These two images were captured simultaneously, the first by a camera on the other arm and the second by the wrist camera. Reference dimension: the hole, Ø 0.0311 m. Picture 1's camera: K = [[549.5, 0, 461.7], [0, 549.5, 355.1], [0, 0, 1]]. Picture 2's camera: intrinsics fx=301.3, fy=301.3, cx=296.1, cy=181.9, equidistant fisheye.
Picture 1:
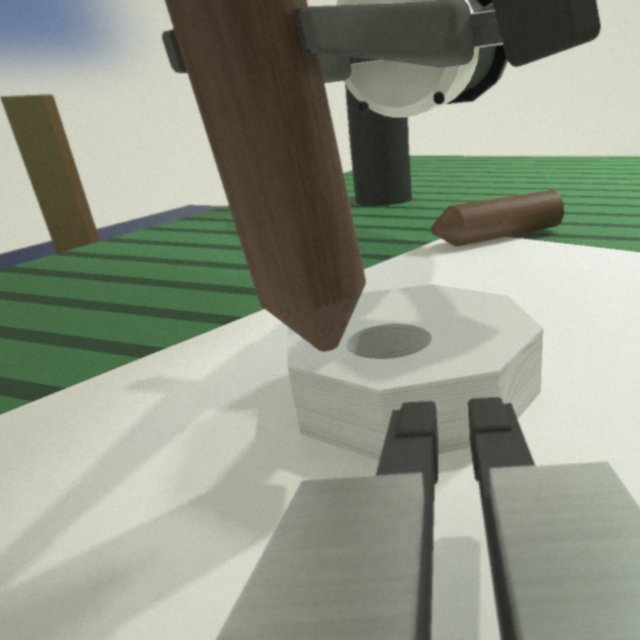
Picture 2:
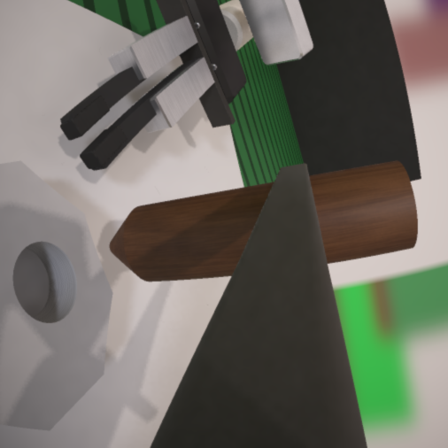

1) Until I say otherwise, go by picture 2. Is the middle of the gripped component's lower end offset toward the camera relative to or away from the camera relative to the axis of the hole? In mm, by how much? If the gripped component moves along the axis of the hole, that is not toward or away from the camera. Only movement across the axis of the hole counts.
30.8 mm away
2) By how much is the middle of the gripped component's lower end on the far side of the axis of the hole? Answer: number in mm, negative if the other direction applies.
30.8
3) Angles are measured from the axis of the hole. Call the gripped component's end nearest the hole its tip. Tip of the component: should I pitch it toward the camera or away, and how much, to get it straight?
Away, 5°
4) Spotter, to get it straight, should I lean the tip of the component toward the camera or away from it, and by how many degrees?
Away from the camera, 5°
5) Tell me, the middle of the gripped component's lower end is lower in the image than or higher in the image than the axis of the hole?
Higher
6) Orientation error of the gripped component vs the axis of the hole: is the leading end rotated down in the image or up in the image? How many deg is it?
2° up
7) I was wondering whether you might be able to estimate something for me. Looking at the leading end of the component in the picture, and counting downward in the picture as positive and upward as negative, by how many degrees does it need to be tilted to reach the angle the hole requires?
+2°
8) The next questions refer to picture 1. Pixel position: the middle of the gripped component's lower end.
(328, 346)
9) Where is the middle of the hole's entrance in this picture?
(389, 340)
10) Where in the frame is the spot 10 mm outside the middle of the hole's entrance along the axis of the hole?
(386, 314)
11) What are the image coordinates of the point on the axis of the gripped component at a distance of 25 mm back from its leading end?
(308, 269)
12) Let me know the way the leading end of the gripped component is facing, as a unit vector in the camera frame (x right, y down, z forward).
[0.12, 0.88, 0.46]
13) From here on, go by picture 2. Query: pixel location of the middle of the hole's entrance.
(46, 282)
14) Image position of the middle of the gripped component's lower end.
(114, 247)
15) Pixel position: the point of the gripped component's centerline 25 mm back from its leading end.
(160, 242)
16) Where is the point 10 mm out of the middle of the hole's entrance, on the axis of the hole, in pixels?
(59, 282)
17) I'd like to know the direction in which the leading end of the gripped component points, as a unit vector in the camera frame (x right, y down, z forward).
[-0.98, 0.17, 0.09]
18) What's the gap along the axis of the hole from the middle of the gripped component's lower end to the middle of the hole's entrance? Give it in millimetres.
11.6 mm
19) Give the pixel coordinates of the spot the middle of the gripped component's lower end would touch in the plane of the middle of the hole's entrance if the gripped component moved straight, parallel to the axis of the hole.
(97, 249)
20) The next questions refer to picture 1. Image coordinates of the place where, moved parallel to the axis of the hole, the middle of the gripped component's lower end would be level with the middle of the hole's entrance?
(333, 379)
